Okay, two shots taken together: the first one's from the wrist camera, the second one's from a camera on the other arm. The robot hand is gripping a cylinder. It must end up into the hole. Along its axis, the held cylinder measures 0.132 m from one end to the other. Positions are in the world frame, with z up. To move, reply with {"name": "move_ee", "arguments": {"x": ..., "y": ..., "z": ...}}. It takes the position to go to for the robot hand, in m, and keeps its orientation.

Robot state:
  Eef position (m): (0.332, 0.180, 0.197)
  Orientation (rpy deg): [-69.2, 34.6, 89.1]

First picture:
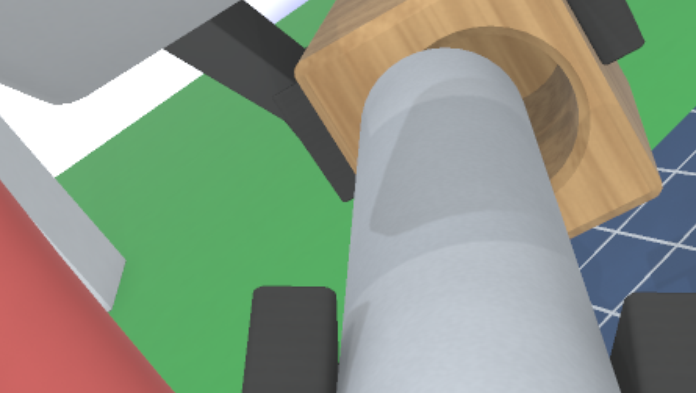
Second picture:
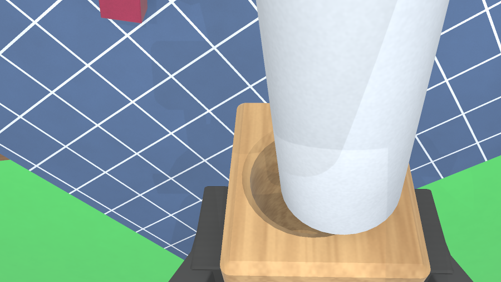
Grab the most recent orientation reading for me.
[-69.2, 34.6, 89.1]
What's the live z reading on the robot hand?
0.197
